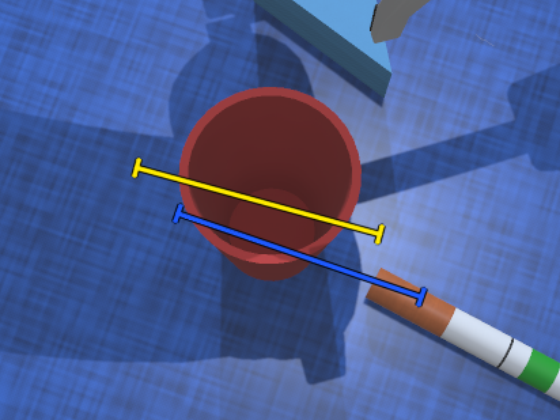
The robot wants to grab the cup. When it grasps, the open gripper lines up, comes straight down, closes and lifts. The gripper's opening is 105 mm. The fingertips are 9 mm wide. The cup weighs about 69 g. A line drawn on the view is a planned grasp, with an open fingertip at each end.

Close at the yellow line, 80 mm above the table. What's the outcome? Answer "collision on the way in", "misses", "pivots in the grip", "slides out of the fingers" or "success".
success
